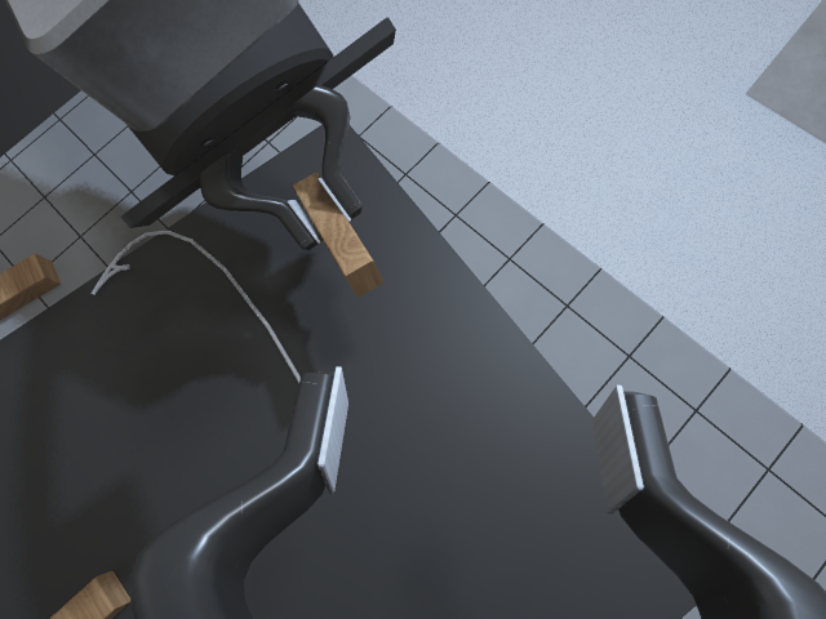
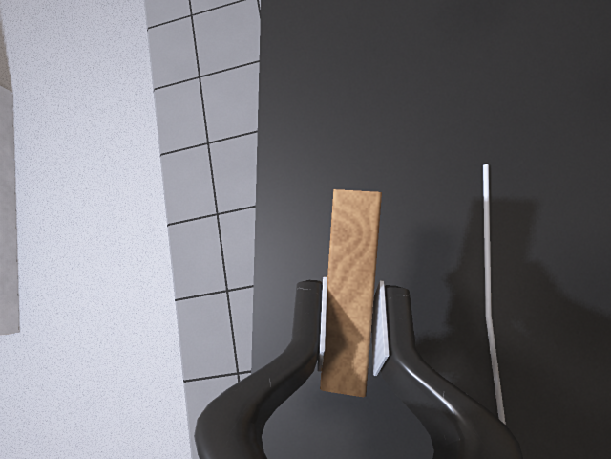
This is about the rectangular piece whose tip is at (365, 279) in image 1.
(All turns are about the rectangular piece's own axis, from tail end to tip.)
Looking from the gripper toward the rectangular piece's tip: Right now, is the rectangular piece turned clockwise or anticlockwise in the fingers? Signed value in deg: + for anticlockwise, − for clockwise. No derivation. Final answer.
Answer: 8.7
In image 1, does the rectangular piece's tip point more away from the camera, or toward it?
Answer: toward
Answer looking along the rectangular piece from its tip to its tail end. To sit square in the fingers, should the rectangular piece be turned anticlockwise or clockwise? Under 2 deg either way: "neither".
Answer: anticlockwise
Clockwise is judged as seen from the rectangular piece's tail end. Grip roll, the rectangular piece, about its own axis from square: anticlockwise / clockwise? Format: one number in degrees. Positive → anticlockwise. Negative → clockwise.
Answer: 8.7
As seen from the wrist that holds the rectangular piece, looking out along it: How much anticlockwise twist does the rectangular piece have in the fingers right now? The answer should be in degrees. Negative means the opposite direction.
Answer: 8.7
